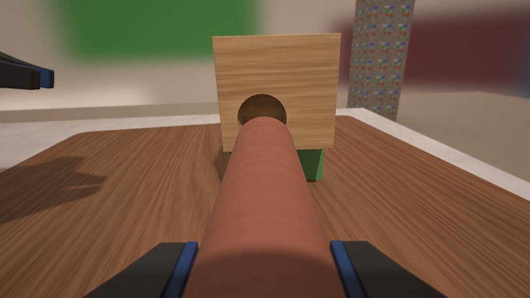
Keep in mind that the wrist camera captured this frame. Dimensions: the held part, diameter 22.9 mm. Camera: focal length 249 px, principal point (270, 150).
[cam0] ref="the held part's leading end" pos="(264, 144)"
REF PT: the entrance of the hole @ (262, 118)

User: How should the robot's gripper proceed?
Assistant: It's lined up and straight, so guide it straight in.
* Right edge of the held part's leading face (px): (292, 143)
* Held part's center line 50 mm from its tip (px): (264, 218)
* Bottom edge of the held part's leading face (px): (264, 169)
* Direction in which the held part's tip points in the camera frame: [-0.02, -0.35, 0.94]
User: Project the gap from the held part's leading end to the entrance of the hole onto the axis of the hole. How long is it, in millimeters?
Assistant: Hard to tell when looking along the axis: roughly 40 to 55 mm. A look from the side would settle it.
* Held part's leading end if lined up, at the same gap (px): (261, 143)
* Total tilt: 0°
